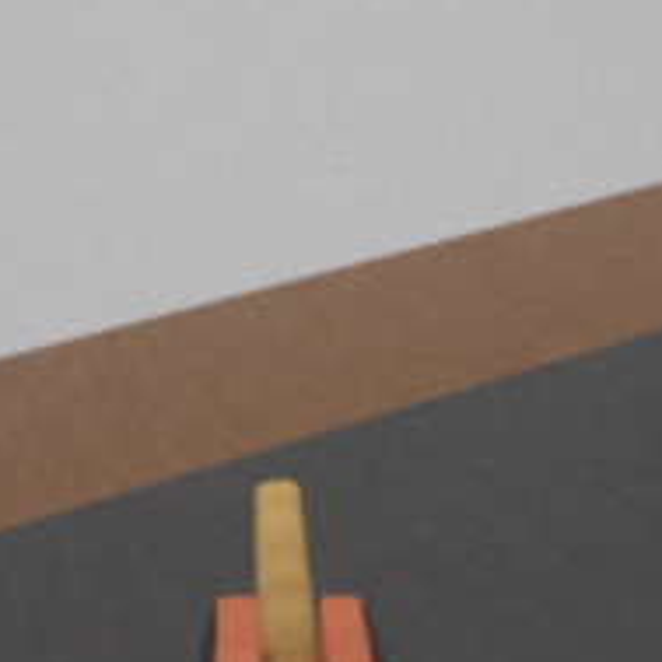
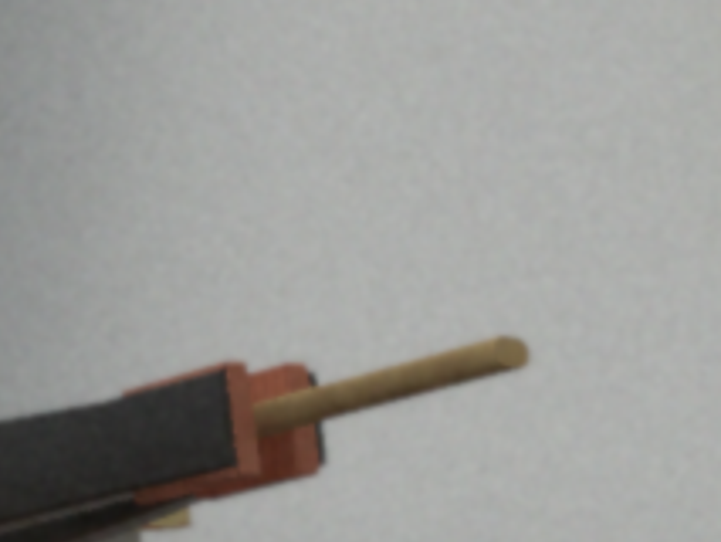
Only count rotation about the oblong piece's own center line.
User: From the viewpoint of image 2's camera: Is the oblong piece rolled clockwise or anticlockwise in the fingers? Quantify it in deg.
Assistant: clockwise, 7 degrees

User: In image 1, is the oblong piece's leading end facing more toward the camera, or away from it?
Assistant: away

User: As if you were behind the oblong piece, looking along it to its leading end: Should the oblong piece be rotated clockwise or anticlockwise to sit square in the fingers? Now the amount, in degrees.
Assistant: clockwise, 7 degrees

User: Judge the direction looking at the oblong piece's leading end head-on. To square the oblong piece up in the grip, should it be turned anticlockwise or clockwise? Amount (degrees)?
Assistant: anticlockwise, 7 degrees

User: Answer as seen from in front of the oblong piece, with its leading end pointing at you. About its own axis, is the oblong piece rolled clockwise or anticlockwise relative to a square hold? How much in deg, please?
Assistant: clockwise, 7 degrees
